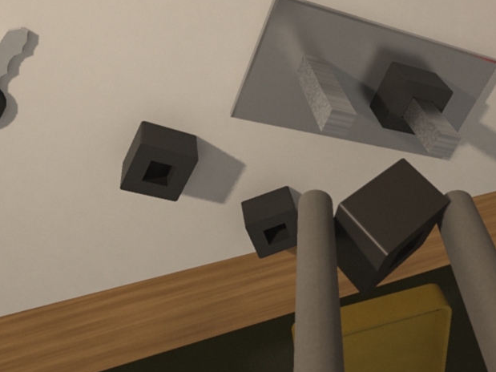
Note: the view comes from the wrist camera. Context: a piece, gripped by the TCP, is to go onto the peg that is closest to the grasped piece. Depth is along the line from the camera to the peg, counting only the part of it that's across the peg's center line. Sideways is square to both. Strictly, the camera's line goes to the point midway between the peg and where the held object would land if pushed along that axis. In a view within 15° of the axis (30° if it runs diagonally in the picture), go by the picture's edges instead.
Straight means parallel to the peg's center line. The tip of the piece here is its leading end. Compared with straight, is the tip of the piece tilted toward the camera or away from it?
The tip is tilted 27.5° toward the camera.
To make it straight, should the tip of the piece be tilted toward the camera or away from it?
The tip should be tilted 27.5° away from the camera.
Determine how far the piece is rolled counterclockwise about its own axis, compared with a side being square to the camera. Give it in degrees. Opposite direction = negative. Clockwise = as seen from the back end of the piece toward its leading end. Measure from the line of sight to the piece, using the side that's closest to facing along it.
-31.2
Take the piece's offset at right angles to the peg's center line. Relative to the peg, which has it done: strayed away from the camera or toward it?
toward
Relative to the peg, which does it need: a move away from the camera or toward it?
away
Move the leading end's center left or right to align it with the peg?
right
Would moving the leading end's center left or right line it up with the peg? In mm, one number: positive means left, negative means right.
-4
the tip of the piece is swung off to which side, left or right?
left
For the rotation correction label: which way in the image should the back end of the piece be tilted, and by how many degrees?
Left, 18.5°
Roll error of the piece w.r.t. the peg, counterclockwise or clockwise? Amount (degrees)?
21.9 degrees counterclockwise
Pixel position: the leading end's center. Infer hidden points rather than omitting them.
(362, 203)
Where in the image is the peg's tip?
(339, 123)
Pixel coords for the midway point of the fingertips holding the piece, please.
(384, 210)
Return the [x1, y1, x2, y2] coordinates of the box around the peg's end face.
[321, 109, 356, 136]
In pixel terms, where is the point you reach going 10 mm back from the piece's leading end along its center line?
(390, 232)
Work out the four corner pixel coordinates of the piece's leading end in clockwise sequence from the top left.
(338, 203), (404, 155), (381, 204), (321, 250)
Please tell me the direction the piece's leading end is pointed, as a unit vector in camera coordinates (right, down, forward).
[-0.64, -0.60, 0.47]
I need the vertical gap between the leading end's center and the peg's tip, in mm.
42
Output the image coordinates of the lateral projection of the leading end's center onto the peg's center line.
(383, 211)
